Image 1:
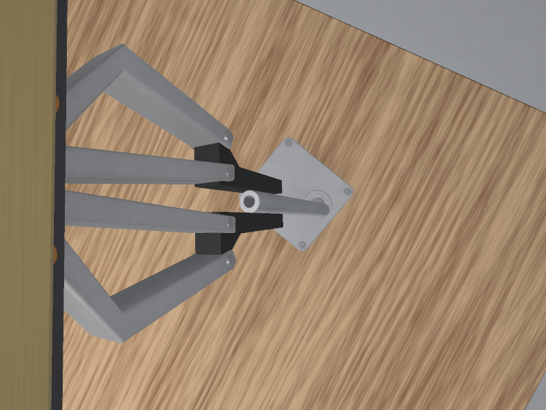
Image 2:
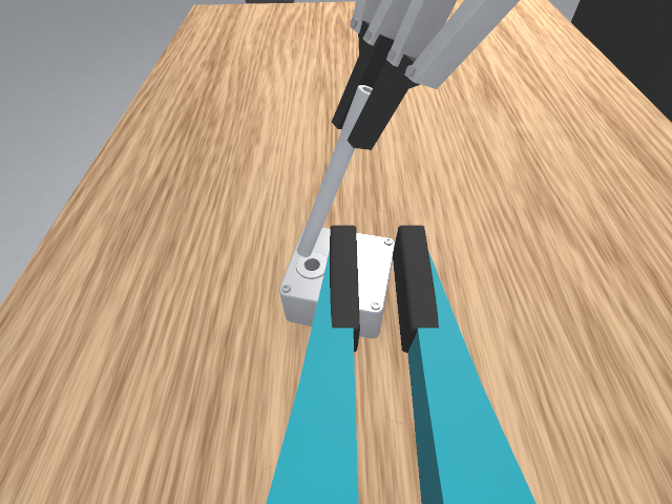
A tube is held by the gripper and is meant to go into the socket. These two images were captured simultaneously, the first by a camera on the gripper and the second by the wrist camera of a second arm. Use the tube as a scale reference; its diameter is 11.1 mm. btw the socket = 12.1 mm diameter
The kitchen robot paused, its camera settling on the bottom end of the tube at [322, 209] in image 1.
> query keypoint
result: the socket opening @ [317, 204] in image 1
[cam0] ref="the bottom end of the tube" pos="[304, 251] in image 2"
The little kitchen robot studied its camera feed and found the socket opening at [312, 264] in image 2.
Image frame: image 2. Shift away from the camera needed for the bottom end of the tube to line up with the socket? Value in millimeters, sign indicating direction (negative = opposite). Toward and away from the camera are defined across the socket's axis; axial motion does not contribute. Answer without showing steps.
-2.9

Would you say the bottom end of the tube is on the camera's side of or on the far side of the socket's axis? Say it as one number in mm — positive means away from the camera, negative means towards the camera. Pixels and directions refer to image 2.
2.9

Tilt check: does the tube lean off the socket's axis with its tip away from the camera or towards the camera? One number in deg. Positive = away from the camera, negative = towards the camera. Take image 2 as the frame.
-3
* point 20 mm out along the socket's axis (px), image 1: [318, 204]
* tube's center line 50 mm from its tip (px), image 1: [302, 207]
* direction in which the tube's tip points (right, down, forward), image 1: [0.42, 0.05, 0.91]
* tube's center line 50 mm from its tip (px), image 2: [324, 200]
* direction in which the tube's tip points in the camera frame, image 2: [-0.32, 0.67, 0.67]
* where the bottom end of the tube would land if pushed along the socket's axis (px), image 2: [305, 262]
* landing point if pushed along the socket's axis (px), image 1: [321, 209]

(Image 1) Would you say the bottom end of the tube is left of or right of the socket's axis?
right

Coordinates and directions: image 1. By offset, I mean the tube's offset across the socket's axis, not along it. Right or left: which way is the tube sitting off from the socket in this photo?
right
